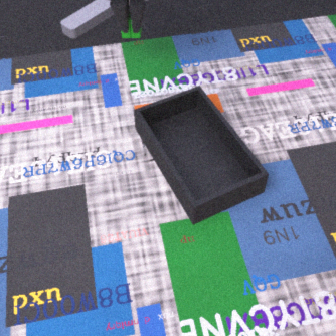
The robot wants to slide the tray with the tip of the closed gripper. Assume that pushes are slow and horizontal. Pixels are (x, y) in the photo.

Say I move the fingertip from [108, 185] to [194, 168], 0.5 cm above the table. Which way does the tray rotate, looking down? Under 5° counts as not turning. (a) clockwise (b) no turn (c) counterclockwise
c
